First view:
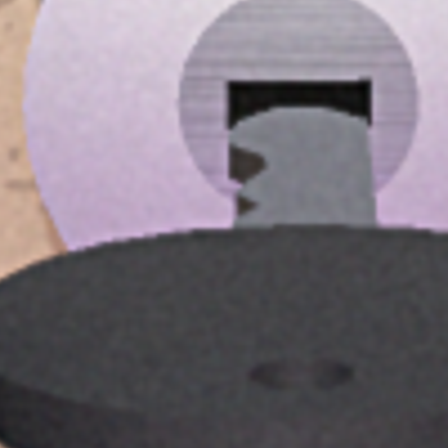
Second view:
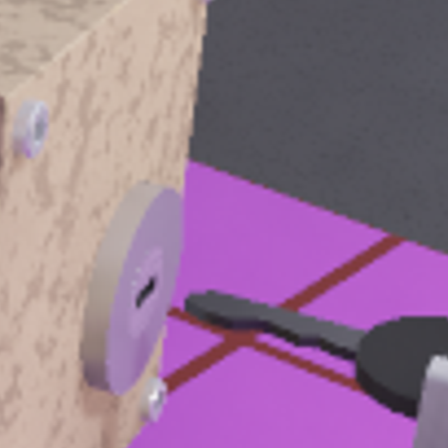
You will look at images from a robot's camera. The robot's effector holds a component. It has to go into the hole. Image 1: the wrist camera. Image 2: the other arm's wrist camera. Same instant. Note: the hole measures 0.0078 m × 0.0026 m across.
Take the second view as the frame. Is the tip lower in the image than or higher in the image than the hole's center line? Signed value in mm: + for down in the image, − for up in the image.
-0.3
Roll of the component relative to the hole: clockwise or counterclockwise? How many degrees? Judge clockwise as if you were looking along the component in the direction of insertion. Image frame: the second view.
0 degrees
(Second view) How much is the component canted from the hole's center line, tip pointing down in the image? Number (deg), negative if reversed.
0
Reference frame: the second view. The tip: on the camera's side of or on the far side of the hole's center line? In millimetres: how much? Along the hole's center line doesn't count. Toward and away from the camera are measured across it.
camera's side, 0.2 mm
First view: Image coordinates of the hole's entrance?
(298, 104)
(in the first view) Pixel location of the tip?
(298, 124)
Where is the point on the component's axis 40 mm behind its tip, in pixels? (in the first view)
(301, 357)
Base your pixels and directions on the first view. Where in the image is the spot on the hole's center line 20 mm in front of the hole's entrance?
(299, 198)
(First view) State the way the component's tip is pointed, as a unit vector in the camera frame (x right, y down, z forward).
[0.01, -0.13, 0.99]
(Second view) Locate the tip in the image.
(187, 300)
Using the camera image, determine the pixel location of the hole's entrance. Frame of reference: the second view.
(145, 291)
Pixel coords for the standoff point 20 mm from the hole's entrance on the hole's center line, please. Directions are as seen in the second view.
(281, 328)
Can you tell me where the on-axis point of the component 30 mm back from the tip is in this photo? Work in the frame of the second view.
(394, 356)
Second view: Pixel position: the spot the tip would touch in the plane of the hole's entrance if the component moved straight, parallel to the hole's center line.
(146, 289)
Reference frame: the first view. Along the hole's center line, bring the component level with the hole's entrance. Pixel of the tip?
(298, 98)
